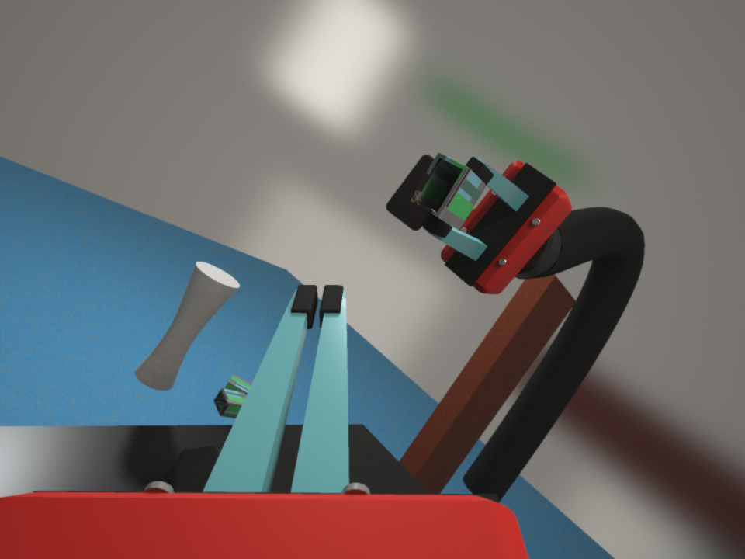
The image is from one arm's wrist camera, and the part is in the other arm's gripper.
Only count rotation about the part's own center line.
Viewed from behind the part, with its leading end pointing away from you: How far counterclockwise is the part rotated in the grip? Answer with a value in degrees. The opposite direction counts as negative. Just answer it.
-8
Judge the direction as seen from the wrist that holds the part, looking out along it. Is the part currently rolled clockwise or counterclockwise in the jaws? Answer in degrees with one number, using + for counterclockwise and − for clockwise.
-8
